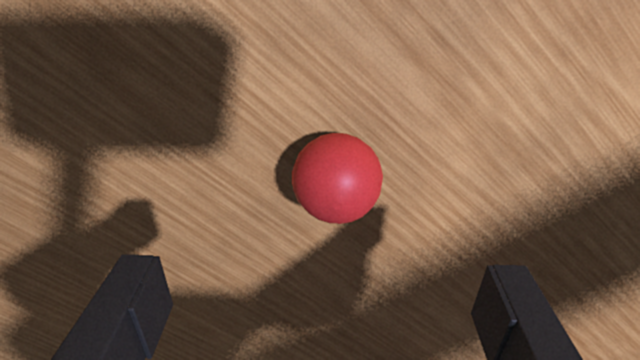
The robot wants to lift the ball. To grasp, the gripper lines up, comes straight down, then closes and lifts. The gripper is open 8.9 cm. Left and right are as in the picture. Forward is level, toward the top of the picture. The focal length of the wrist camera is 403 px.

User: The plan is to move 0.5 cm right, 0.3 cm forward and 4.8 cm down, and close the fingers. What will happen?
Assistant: It's held firmly, and lifts cleanly.
